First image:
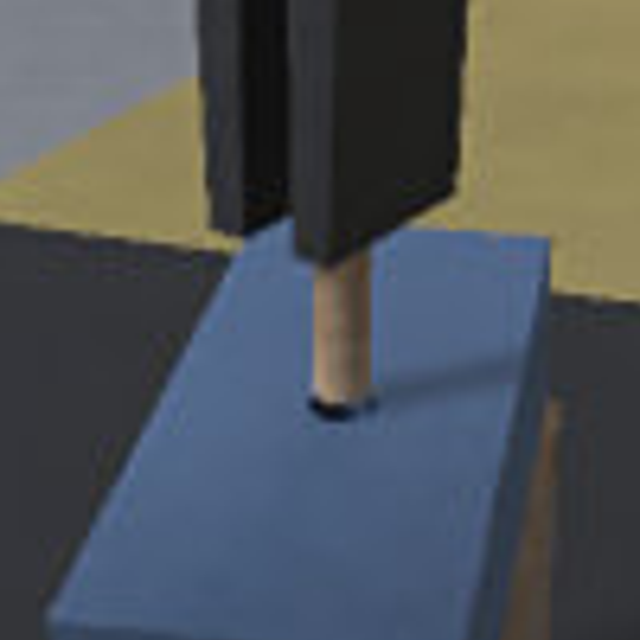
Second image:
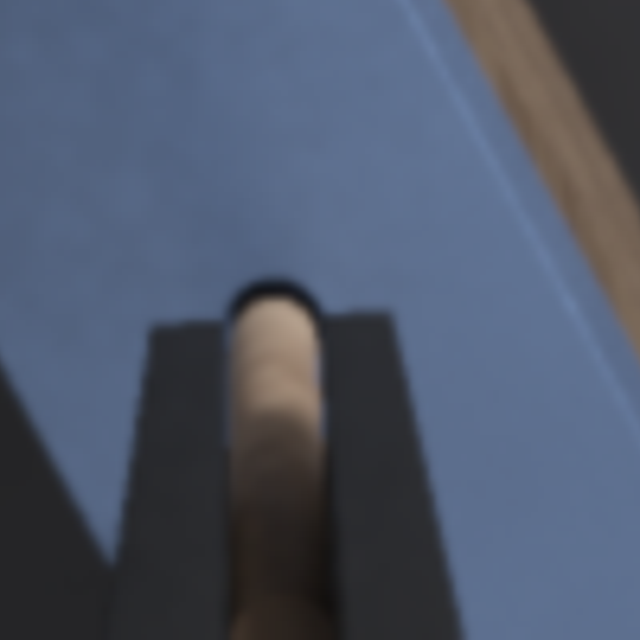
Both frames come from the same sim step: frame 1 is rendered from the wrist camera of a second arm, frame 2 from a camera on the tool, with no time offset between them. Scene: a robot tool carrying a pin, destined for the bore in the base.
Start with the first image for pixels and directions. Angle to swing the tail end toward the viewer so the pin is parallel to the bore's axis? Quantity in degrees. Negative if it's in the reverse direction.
0
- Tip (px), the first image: (343, 389)
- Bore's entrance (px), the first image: (342, 405)
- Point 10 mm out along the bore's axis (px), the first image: (342, 328)
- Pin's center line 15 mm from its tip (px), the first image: (342, 272)
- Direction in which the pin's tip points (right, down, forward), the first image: [-0.01, 0.92, 0.38]
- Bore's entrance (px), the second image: (273, 329)
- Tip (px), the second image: (273, 343)
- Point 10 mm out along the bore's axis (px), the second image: (276, 397)
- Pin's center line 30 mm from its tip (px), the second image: (280, 576)
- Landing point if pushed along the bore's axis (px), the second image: (272, 329)
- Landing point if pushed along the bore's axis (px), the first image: (343, 405)
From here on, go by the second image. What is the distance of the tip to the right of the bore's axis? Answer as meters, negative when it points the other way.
-0.0001
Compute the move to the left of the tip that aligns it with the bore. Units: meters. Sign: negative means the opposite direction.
-0.0001
